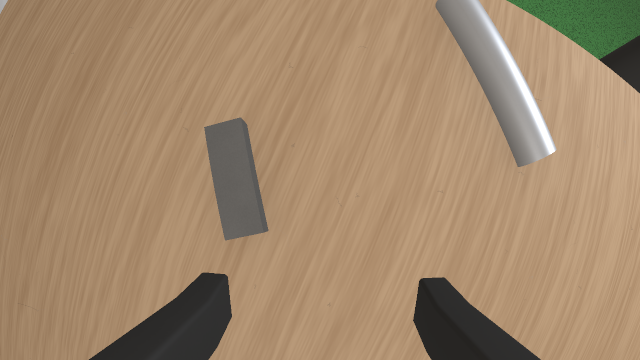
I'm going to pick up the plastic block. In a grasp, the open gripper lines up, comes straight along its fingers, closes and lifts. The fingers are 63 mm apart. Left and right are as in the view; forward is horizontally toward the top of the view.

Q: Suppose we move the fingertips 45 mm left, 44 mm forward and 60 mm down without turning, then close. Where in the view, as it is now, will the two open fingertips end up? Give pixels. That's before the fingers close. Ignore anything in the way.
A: (182, 182) and (297, 185)

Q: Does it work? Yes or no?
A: Yes

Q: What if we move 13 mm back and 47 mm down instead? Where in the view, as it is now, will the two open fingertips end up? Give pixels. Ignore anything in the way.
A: (257, 298) and (389, 301)

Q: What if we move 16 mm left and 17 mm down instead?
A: (203, 283) and (362, 291)

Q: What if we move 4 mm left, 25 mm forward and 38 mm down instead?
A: (244, 221) and (385, 224)

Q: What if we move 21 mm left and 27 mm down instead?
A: (200, 279) and (348, 287)
